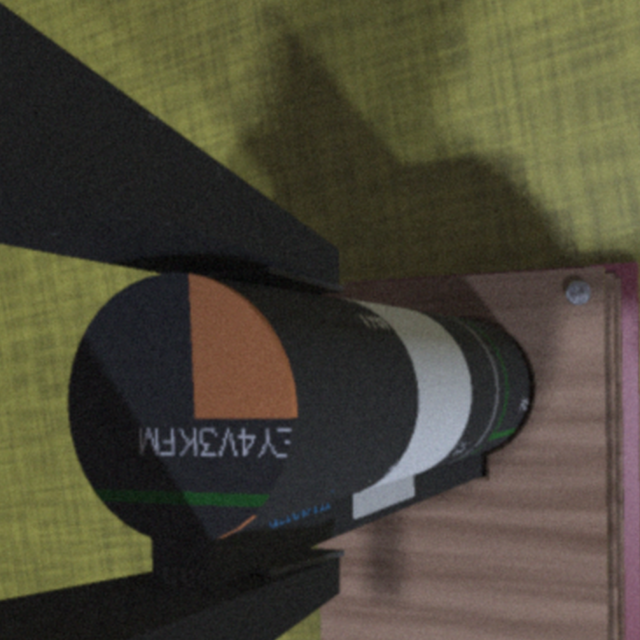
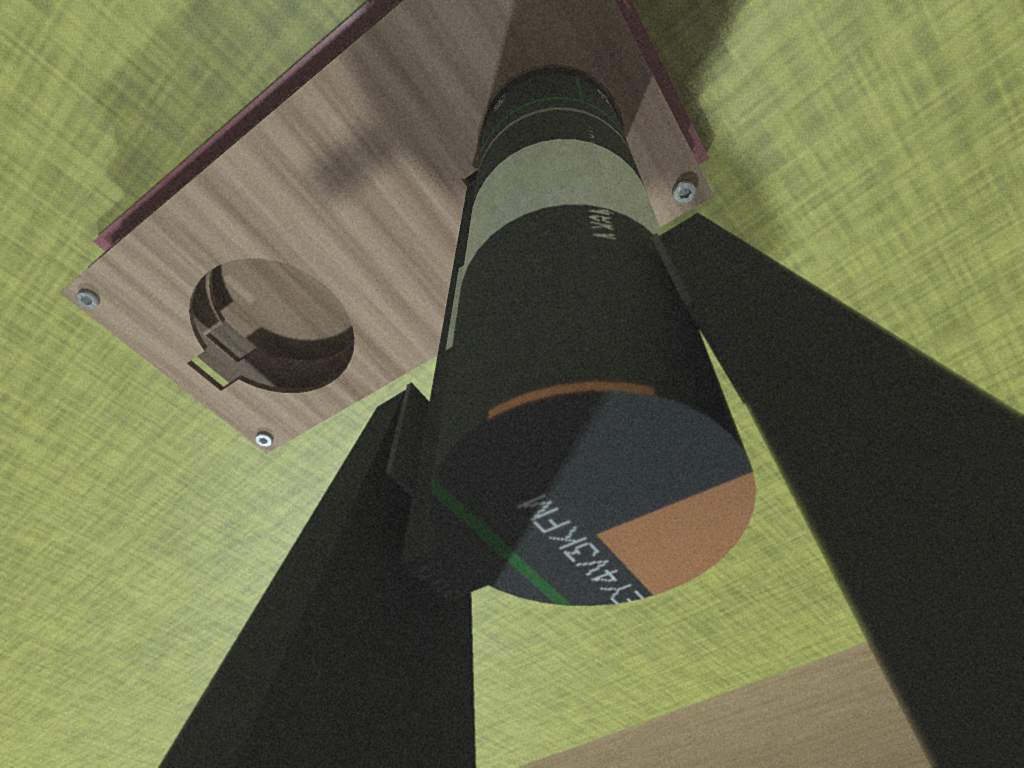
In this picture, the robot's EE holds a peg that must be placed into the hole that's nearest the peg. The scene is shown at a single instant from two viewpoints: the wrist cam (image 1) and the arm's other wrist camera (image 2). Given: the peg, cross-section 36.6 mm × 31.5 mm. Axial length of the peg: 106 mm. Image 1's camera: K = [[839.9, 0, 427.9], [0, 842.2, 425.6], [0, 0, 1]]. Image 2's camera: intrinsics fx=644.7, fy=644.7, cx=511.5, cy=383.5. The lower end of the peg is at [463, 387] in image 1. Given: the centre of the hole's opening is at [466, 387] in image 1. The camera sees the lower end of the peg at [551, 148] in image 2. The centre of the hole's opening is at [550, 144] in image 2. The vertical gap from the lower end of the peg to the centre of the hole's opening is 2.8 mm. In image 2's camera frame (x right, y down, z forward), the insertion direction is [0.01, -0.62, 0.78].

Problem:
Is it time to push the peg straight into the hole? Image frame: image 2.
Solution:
Yes. It's lined up and straight, so guide it straight in.
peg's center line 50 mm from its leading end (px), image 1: [373, 394]
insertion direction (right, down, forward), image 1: [0.35, -0.07, 0.93]
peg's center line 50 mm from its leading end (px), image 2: [562, 251]
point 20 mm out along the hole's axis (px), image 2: [554, 177]
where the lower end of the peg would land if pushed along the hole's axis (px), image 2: [551, 144]
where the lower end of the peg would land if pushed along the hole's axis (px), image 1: [466, 386]
